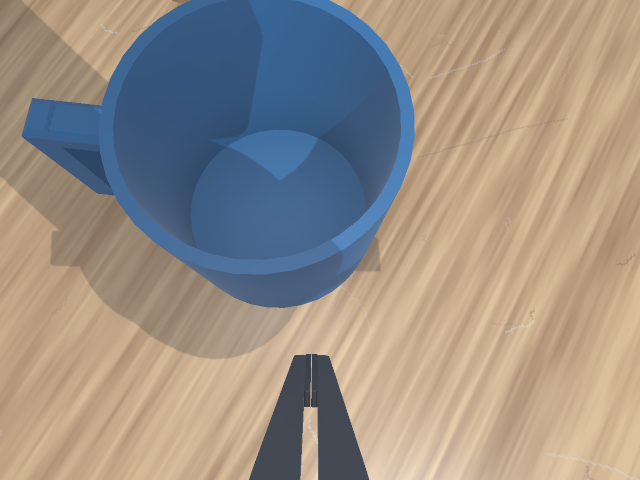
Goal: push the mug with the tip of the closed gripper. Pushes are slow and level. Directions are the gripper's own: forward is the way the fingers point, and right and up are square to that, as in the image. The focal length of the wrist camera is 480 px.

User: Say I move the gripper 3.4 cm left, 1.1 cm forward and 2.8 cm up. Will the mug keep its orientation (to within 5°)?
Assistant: No.

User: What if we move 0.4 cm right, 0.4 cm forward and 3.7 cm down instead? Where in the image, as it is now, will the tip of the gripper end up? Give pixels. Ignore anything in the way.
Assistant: (321, 471)

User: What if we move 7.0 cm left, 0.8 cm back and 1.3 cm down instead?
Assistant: (54, 413)

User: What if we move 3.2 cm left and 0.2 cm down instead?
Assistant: (198, 365)

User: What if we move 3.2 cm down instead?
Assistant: (309, 463)

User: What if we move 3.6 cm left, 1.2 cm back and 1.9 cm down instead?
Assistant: (175, 444)

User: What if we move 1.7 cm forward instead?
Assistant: (311, 340)
